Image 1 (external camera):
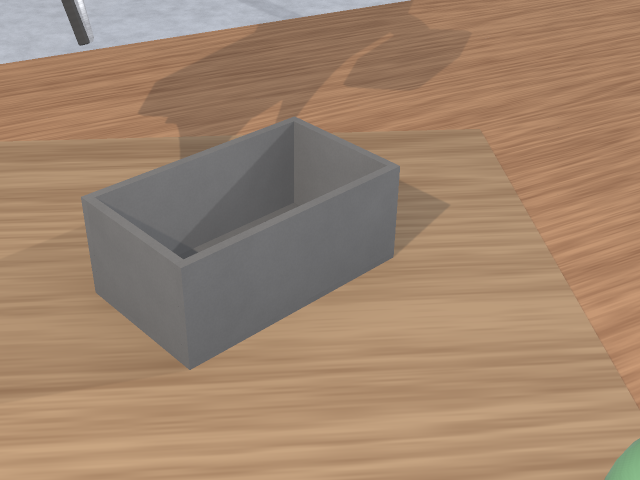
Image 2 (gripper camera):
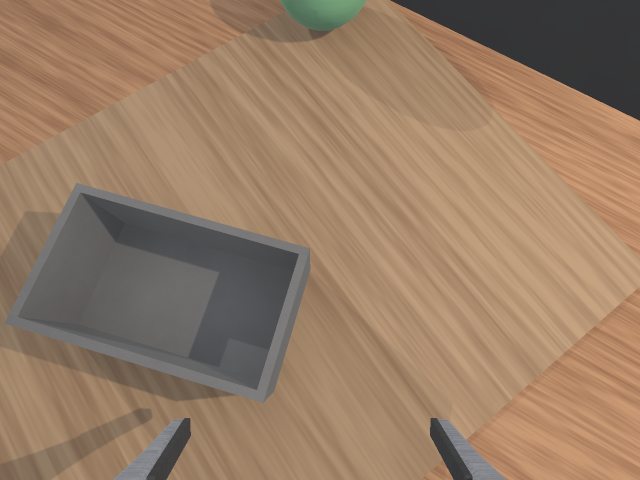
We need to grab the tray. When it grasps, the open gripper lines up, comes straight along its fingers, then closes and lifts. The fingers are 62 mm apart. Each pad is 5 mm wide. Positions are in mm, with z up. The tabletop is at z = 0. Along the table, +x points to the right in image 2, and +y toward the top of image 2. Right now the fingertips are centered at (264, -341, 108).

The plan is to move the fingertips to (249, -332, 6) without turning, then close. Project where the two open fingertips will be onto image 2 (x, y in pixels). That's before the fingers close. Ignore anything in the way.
(223, 372) and (342, 372)

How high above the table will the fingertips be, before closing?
6 mm

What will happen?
A finger hits the tray on the way in.

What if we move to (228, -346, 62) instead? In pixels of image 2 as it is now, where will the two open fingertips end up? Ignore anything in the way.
(128, 418) and (296, 418)

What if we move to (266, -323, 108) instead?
(205, 354) and (432, 354)

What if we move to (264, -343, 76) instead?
(219, 416) and (402, 416)

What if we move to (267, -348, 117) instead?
(186, 469) and (454, 468)

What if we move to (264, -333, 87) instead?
(213, 389) and (408, 389)

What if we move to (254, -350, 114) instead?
(136, 475) and (397, 474)
